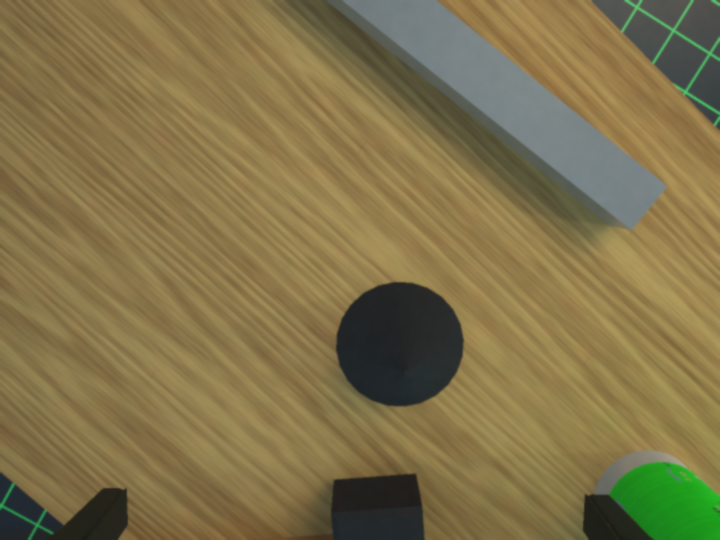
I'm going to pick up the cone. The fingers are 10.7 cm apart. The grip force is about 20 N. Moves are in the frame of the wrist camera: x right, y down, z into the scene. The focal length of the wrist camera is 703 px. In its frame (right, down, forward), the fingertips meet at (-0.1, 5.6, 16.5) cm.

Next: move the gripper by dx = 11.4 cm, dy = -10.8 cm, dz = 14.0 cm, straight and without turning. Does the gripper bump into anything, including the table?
No
